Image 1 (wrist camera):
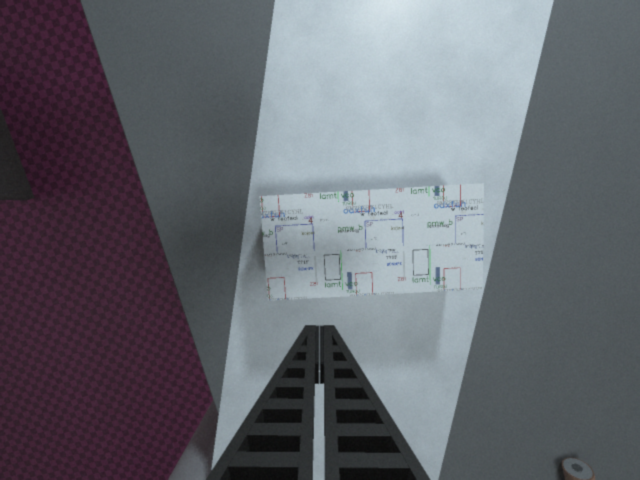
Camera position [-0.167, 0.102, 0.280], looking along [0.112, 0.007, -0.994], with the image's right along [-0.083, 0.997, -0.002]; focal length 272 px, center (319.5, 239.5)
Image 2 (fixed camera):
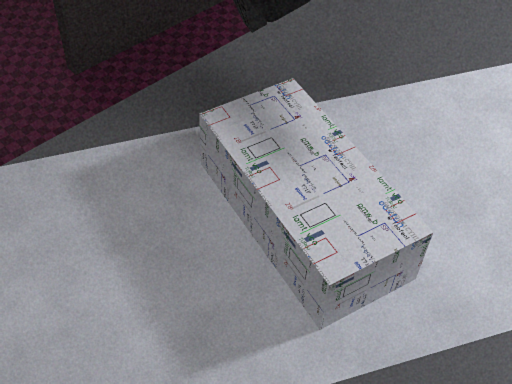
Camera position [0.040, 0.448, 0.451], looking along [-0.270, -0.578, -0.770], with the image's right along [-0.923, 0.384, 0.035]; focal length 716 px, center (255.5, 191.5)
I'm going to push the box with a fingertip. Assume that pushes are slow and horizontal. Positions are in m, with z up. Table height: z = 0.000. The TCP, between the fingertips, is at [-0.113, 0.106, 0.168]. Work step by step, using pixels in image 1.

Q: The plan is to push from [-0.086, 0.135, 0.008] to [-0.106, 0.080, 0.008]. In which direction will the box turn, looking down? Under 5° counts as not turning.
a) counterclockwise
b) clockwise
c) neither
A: Center of mass: [367, 239]
Path: [345, 291] to [293, 267]
Looking along the push, its line passes 0.058 m left of the center of mass.
Pushing on the left turns it clockwise.
Answer: b
